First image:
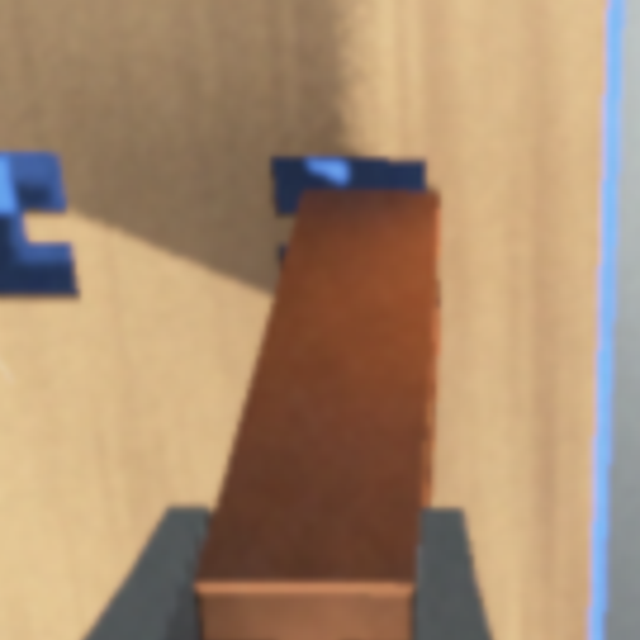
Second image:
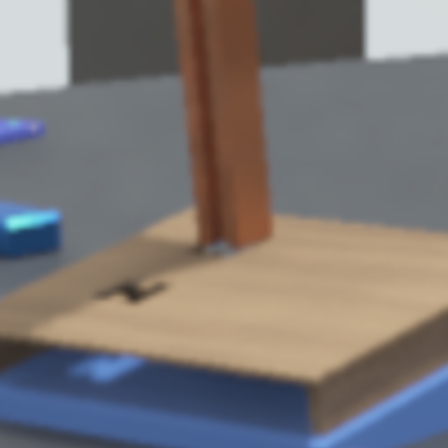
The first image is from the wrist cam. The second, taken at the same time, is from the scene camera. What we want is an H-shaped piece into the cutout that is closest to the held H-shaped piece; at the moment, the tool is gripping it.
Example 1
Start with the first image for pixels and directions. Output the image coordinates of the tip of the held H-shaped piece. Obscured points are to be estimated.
(374, 255)
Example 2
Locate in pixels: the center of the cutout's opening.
(351, 233)
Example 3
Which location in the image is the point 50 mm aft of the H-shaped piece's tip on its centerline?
(336, 505)
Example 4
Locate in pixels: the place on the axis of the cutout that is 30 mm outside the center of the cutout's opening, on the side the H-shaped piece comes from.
(307, 367)
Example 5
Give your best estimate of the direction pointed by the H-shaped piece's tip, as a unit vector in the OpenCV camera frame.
[-0.03, -0.55, 0.84]
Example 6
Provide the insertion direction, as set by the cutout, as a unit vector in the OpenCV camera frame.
[0.02, -0.56, 0.83]
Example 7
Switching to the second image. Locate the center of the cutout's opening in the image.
(224, 246)
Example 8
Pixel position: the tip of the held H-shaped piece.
(236, 241)
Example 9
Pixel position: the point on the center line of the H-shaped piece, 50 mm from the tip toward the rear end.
(215, 18)
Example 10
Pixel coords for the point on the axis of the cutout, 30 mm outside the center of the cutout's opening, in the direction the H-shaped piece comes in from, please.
(209, 115)
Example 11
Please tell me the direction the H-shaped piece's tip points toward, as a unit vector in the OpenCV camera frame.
[0.11, 0.89, 0.45]
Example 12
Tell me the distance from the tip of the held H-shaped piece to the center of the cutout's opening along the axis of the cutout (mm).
1 mm
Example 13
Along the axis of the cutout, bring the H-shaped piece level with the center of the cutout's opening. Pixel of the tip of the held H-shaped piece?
(236, 244)
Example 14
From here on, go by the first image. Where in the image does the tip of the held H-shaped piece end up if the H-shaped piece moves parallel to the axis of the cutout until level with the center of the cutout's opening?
(374, 252)
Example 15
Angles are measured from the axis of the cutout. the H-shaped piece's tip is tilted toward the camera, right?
no
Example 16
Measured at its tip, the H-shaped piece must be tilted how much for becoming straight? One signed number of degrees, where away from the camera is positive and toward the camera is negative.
-2.0°
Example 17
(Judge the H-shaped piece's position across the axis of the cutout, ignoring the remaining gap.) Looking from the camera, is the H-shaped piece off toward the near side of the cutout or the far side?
Far side
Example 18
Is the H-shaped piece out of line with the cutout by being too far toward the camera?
No
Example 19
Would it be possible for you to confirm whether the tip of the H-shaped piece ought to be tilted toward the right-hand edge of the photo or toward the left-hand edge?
It ought to be tilted toward the right-hand edge.
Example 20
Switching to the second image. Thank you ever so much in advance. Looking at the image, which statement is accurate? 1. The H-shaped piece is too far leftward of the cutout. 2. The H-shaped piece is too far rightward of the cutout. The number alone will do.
2
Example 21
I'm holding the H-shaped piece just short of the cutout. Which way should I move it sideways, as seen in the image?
Left.
